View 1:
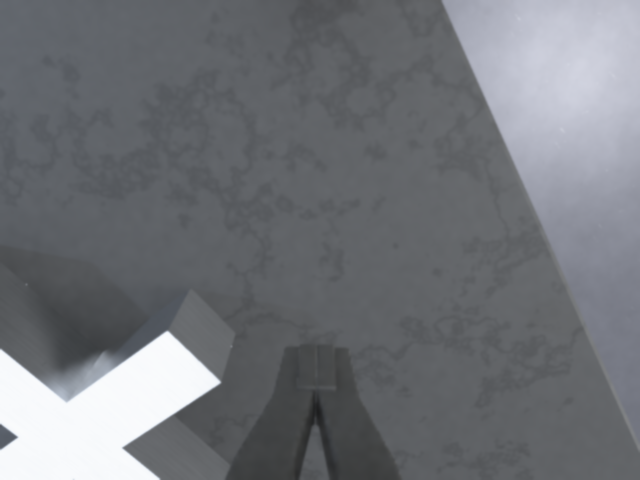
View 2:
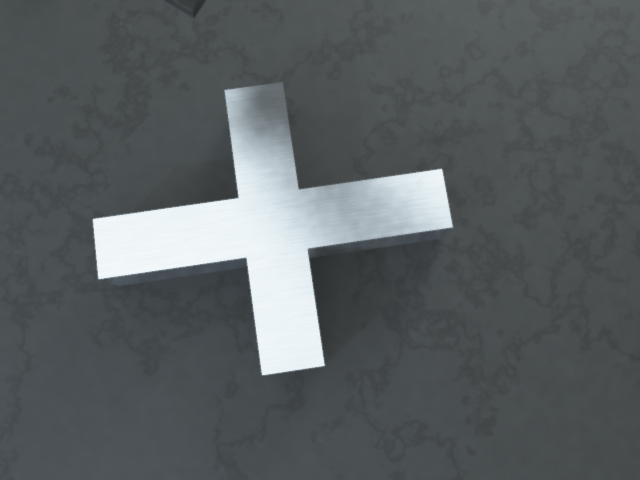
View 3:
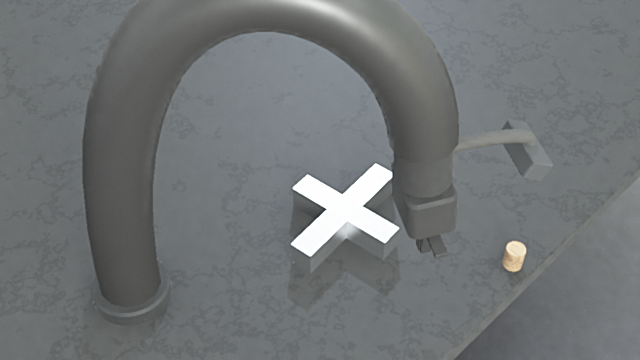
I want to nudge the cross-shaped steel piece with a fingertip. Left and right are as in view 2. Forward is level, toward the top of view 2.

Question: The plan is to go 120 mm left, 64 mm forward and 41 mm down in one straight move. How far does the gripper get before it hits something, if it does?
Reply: About 115 mm
